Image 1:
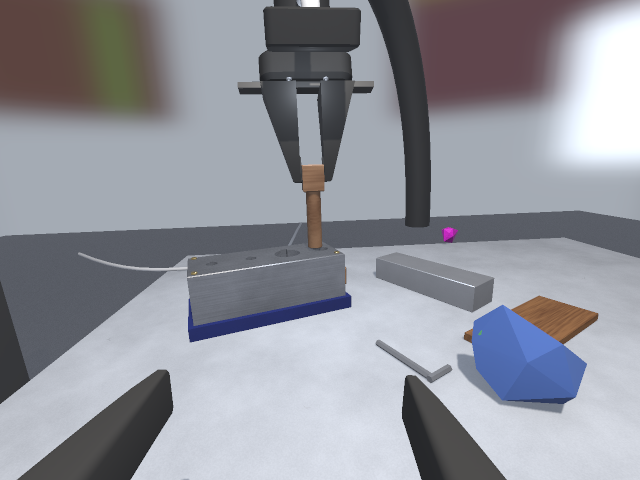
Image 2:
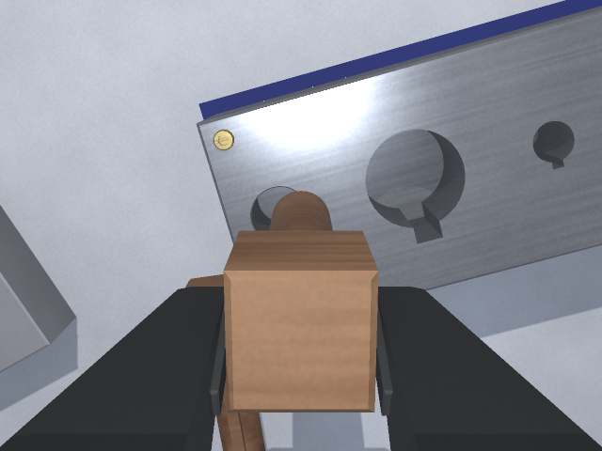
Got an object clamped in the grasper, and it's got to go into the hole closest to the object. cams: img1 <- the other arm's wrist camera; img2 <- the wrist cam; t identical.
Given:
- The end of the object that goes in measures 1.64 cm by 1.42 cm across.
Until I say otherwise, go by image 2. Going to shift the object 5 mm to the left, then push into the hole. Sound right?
Not yet. Turn the object 15.4° anticlockwise, as seen from its tail end. Then make that move, and guide it straight in.
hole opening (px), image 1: (320,248)
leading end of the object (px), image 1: (315,246)
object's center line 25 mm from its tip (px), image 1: (314,222)
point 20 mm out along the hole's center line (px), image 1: (319,229)
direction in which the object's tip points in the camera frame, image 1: [0.03, 0.97, 0.24]
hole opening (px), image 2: (280,215)
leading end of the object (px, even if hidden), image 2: (300,218)
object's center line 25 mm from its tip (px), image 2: (300,243)
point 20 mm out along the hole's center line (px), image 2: (277,234)
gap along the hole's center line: 2 mm
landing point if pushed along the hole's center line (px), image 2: (300,217)
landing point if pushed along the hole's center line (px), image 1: (315,248)
